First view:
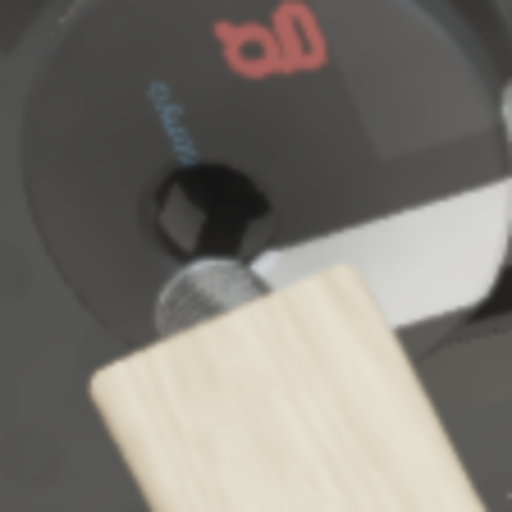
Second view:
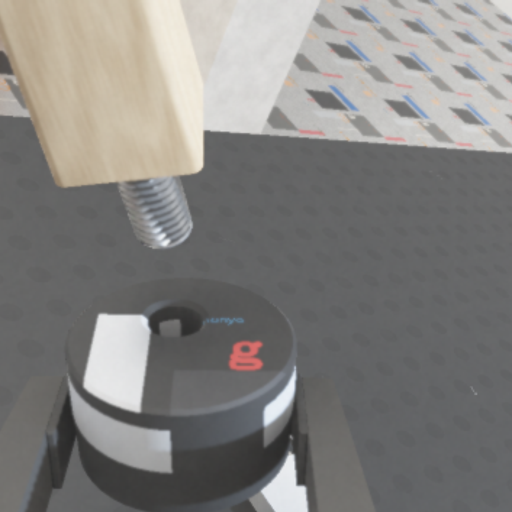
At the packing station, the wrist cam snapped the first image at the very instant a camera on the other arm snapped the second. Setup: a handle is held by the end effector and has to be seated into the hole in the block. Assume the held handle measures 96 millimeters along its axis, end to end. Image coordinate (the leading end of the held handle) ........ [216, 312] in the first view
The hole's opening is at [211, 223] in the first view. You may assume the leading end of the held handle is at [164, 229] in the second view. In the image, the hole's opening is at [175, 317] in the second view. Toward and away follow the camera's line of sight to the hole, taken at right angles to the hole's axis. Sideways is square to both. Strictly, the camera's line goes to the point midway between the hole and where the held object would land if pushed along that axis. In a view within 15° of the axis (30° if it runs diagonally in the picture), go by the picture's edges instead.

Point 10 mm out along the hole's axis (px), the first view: [195, 265]
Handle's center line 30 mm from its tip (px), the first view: [305, 484]
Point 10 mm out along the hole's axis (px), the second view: [173, 272]
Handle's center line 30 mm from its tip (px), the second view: [116, 84]
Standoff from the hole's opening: 20.5 mm
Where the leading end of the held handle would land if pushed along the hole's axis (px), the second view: [169, 326]
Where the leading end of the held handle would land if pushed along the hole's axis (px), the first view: [247, 222]
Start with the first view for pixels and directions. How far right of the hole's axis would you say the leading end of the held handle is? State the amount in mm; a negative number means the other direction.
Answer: 2.8
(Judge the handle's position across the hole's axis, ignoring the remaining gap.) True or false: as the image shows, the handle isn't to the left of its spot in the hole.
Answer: True
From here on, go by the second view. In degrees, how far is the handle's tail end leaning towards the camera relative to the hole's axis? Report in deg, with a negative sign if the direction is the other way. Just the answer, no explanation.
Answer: 16.4
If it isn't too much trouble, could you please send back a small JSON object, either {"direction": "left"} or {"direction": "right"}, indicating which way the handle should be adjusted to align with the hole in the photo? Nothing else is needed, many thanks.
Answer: {"direction": "right"}
